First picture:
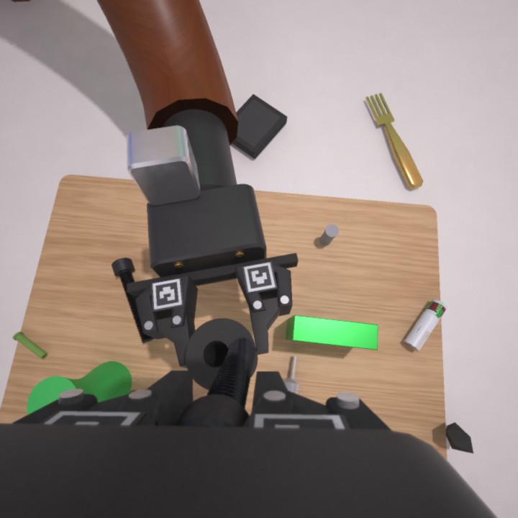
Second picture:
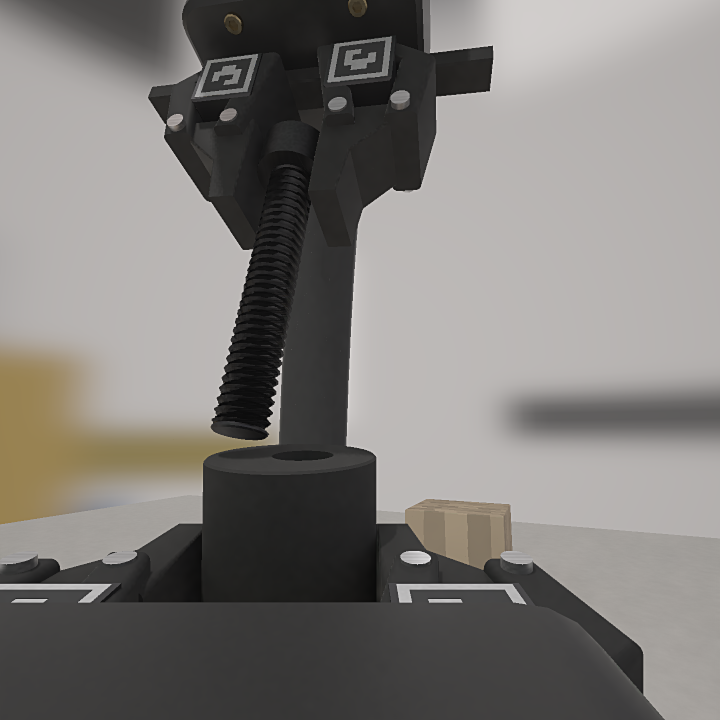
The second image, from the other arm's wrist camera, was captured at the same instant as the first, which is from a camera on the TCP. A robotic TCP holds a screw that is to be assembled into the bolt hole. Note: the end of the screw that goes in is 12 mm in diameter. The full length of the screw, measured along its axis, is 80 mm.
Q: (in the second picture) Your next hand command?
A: Tilt the screw's rear end 10° left and 19° closer to the camera, pivoting on its tip. Shift the screw 12.7 mm right and 3.5 mm closer to the camera. Then guide it straight in.
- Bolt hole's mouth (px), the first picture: (216, 353)
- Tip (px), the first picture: (242, 349)
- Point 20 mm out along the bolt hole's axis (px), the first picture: (209, 350)
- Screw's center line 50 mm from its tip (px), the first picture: (227, 397)
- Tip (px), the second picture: (239, 433)
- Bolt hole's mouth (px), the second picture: (302, 455)
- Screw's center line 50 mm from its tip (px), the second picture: (280, 237)
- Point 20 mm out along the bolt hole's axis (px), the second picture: (303, 356)
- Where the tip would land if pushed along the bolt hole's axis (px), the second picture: (239, 454)
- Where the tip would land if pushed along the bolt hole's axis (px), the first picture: (243, 350)

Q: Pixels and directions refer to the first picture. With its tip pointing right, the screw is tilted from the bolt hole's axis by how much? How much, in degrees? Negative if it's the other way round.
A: 2

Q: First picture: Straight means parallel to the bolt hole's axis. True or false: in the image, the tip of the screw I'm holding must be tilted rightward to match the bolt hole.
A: False
